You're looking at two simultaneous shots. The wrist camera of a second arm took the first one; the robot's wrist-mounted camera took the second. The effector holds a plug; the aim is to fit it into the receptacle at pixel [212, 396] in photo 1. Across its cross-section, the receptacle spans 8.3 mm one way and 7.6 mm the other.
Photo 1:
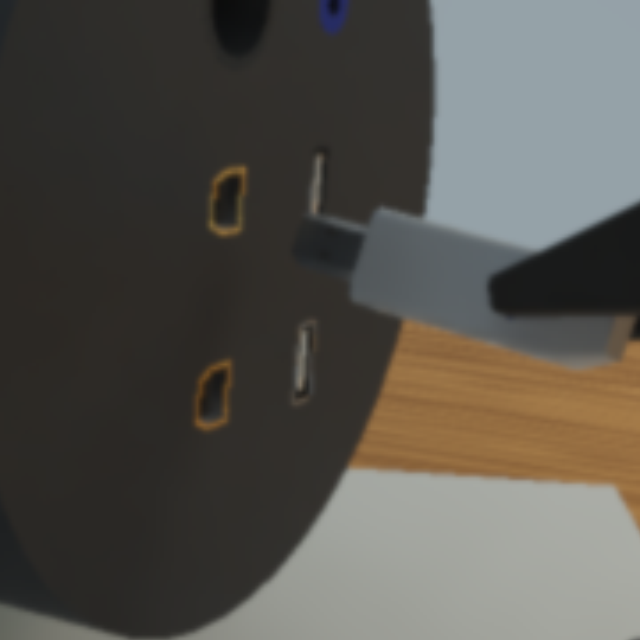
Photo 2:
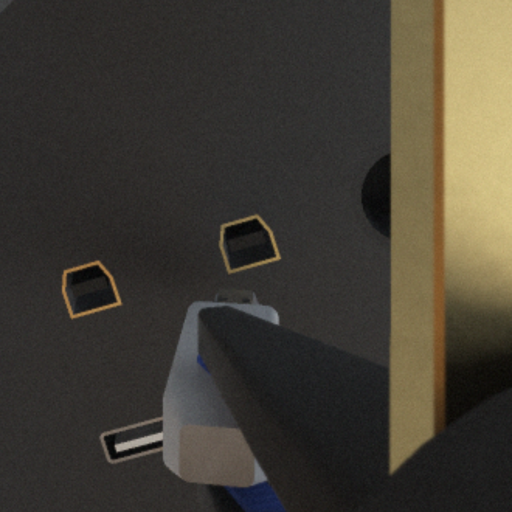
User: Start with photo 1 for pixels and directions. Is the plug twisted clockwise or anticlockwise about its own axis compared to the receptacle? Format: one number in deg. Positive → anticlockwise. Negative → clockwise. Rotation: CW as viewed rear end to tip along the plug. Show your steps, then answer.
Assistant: Across its tip, its midline runs from (300,265) to (317,213)
Matched to the receptacle, that would run from (304,266) to (312,213)
So it's rolled about 18° clockwise
Answer: -18
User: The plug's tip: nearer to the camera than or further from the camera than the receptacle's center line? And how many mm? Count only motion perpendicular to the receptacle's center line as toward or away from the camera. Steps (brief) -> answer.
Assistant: Photo 1: tip at (308,239), receptacle at (212,396)
Photo 2: tip at (236,311), receptacle at (88,288)
Let g be the gap along the axis, d the offset away from photo 1's camera, and s the offset downward in photo 1
s ≈ -25.2 mm
In photo 1 it looks 8.7 mm out along the axis: 0.88 g + 0.48 d + 0.03 s = 8.7
In photo 2 it looks -1.4 mm out along the axis: 0.4 g + 0.89 d + 0.24 s = -1.4
Solving: g = 10.5 mm, d = 0.5 mm
Answer: further, 0.5 mm
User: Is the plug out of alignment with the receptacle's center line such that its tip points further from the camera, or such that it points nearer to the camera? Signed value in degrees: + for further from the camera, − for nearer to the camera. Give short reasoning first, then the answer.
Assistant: If it were straight, the plug would be seen about 64° from end-on
It's seen about 57° from end-on
Its rear end leans 64 - 57 = 7° nearer to the camera, so its tip points further from the camera
Answer: 7
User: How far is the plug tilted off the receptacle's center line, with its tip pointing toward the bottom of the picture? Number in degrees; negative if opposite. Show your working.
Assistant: Tip at (308,239)
50 mm back along its center line: (615,326)
If it were straight, that would be at (636,293)
The difference has a component of 37.9 px toward the bottom of the picture
At about 7.47 px/mm, that's 37.9 / 7.47 = 5.1 mm
Its rear end leans asin(5.1 / 50) = 6° that way, so its tip points toward the top of the picture
Answer: -6
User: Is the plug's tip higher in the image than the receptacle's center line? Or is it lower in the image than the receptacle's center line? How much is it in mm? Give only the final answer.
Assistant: higher, 25.2 mm
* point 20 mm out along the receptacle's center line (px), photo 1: (334,422)
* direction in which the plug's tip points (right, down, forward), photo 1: [-0.85, -0.23, 0.48]
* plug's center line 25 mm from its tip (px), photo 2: (228,369)
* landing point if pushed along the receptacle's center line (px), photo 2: (232,286)
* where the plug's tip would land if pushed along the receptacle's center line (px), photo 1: (247,229)
